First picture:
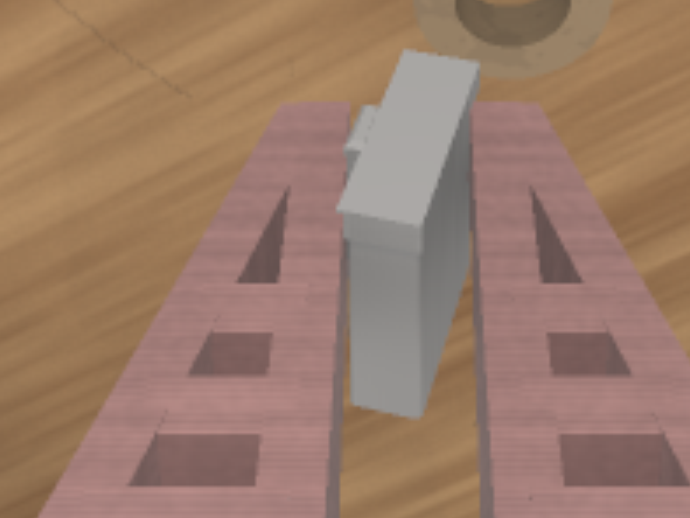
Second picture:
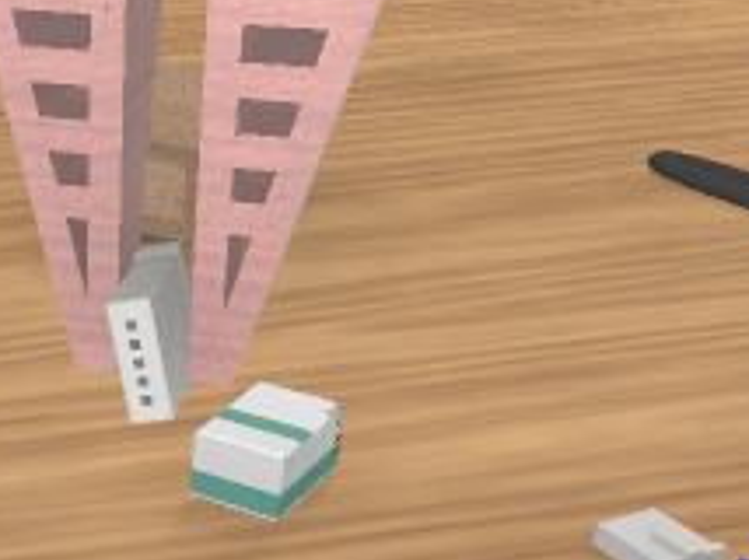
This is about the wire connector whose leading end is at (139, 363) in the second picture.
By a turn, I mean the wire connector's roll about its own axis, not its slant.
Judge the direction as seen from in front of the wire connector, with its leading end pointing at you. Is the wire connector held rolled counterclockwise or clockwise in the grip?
counterclockwise
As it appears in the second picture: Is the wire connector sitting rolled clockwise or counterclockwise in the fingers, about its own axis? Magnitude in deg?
counterclockwise, 15.2°
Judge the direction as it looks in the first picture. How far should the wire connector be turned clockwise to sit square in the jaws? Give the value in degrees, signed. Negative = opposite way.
-15.2
